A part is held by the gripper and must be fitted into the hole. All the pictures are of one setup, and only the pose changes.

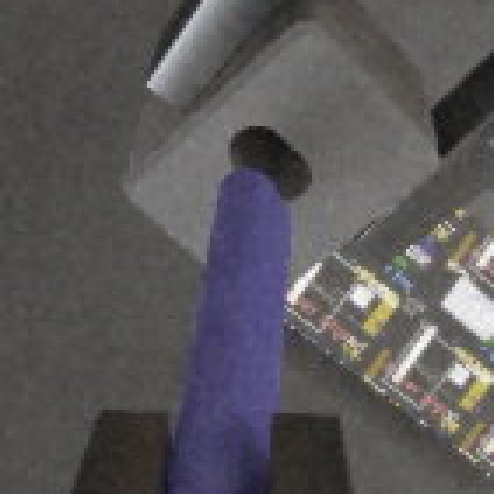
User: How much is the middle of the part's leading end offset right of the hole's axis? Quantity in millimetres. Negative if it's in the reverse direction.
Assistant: -1.8
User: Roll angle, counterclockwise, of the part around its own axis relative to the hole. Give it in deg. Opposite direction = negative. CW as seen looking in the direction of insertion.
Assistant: -18
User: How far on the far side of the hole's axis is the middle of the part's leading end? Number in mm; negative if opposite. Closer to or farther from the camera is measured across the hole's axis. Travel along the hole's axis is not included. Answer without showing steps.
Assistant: 4.1
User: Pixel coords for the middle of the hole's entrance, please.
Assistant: [270, 164]

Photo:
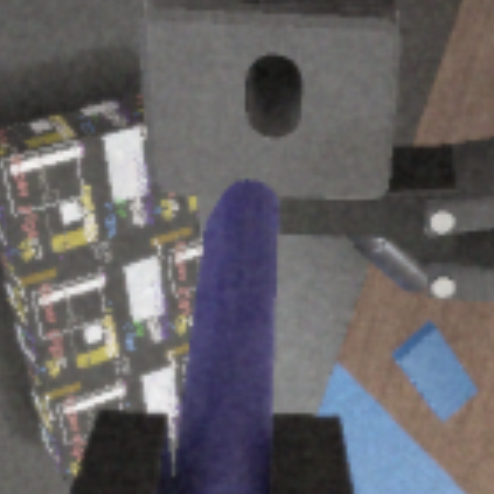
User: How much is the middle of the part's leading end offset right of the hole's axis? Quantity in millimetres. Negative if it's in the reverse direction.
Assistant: -4.3
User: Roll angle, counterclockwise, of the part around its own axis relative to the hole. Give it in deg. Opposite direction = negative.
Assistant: -29
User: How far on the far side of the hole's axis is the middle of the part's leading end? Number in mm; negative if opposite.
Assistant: 10.4
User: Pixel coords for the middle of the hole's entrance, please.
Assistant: [274, 97]

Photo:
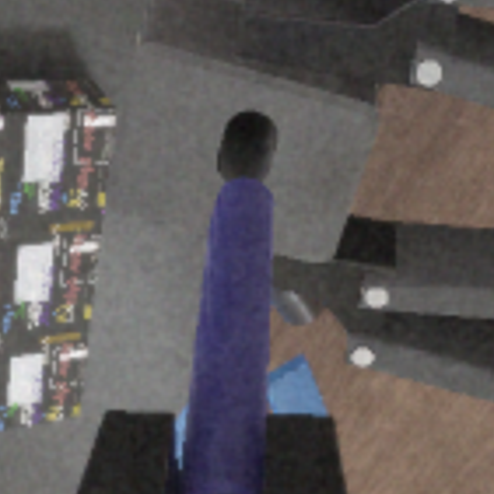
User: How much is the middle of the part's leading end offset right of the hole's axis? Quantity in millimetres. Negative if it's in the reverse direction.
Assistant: -0.2
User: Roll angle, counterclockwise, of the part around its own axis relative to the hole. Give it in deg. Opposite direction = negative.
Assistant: 0
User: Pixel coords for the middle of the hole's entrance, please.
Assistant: [247, 150]

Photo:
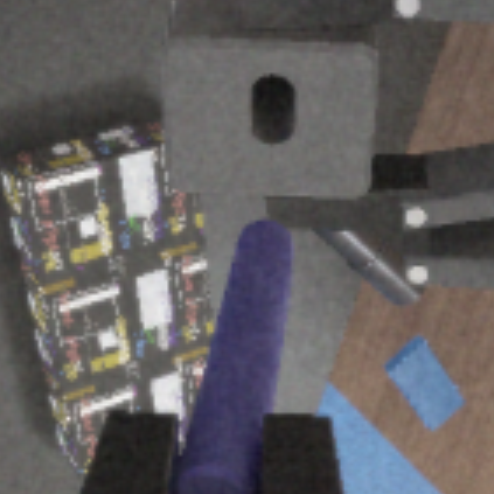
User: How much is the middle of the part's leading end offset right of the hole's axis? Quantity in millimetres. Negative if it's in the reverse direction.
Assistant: 0.0
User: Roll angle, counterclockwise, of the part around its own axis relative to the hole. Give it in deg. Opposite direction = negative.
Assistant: 0
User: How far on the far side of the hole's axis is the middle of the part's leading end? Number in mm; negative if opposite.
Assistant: 2.2
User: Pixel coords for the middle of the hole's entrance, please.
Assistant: [272, 110]

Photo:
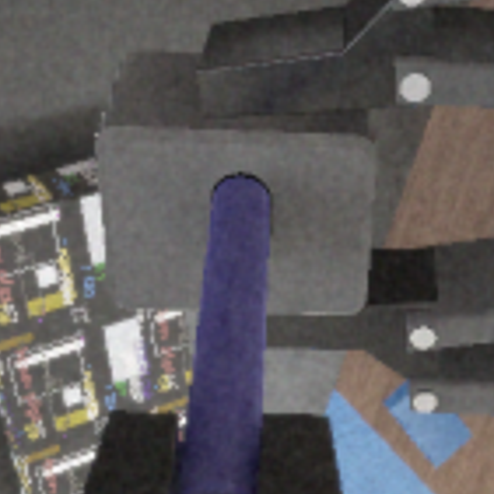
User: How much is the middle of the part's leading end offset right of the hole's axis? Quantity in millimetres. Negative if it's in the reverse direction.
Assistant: 0.0
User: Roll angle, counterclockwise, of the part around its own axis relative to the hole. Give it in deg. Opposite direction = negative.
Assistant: 0
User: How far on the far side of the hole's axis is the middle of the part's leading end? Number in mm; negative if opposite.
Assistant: 0.0
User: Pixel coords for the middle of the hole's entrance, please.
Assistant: [241, 215]

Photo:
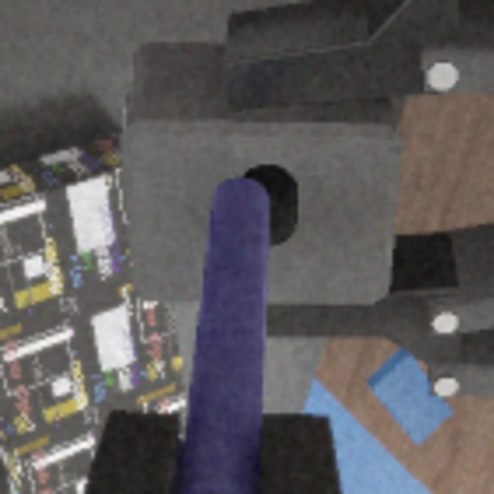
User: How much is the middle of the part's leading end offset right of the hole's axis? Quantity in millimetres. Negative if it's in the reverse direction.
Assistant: -4.4
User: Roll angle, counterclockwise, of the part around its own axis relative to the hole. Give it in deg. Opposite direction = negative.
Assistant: 0
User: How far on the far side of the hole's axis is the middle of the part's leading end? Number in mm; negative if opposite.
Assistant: 1.2
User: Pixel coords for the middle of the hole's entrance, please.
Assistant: [267, 206]

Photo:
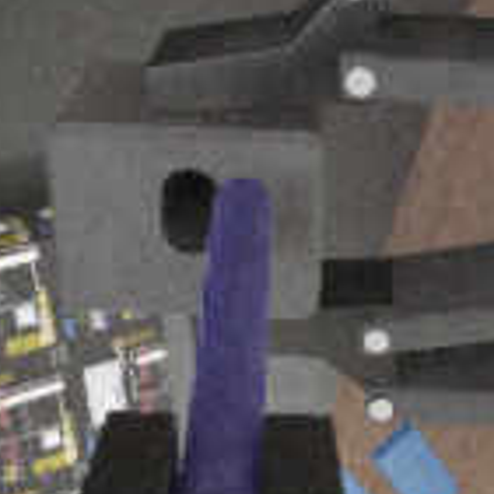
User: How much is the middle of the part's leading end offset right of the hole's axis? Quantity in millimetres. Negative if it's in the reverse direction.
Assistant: 8.2
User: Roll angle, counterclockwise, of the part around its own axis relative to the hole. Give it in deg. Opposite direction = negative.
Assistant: -9
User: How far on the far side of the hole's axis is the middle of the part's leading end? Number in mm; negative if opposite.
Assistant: -1.8
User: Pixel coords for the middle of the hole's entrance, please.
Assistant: [191, 212]

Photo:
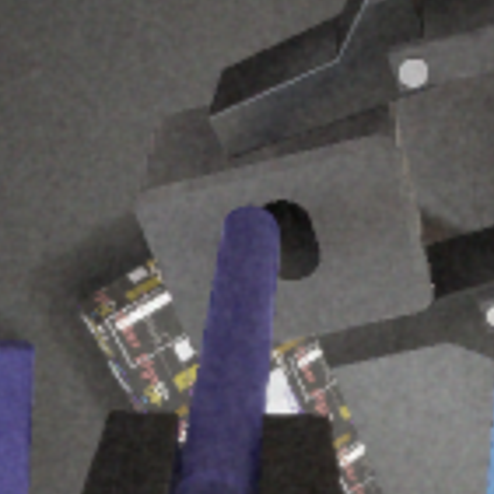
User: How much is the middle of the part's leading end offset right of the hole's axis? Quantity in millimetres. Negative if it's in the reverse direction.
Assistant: -6.1
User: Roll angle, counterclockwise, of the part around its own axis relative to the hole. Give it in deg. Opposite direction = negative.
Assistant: -17
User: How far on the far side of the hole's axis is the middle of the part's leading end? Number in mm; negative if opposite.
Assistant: 0.9
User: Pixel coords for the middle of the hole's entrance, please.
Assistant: [287, 241]
